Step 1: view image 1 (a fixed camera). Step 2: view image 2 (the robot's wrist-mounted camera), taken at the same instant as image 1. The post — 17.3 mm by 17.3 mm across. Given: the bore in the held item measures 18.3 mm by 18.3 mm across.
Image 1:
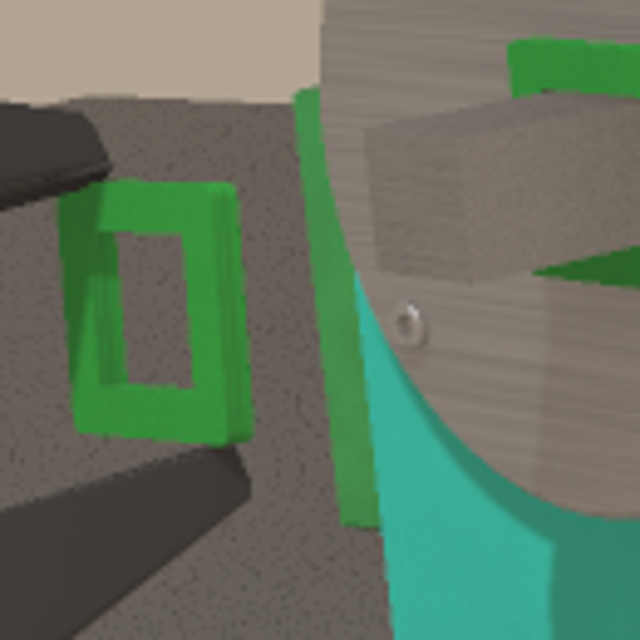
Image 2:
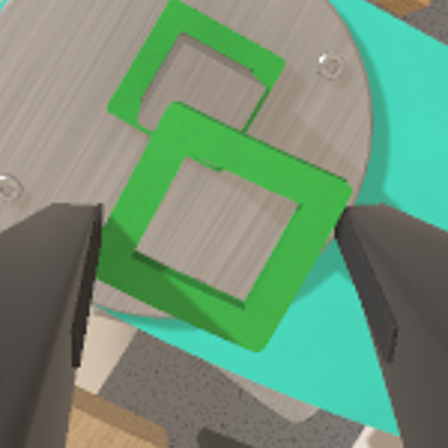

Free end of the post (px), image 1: (417, 206)
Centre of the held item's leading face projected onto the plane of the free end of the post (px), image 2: (208, 180)
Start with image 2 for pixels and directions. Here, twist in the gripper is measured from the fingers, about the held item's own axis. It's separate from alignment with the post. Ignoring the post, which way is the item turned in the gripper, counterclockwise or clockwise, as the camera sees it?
It's turned clockwise in the gripper.
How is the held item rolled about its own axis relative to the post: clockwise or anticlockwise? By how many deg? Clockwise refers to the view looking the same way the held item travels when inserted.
3 deg anticlockwise
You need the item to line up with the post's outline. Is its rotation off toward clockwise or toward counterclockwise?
It's off toward counterclockwise.
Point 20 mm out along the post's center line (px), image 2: (206, 125)
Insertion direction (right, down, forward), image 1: [0.66, -0.28, 0.70]
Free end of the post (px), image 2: (201, 106)
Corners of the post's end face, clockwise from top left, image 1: (362, 128), (457, 138), (472, 284), (377, 271)
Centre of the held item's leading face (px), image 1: (168, 309)
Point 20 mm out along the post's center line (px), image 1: (283, 235)
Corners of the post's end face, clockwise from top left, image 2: (184, 42), (266, 88), (219, 168), (136, 122)
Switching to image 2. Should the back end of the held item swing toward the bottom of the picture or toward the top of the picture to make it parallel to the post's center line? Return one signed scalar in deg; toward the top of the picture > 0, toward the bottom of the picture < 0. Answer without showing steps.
-3
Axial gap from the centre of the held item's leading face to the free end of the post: 0.0287 m
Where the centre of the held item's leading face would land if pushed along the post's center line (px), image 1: (361, 265)
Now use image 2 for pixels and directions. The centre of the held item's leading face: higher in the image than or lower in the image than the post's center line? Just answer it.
Lower
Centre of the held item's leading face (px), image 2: (217, 226)
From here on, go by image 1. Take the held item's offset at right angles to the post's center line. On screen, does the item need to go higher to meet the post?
Yes
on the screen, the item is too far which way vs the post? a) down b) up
a
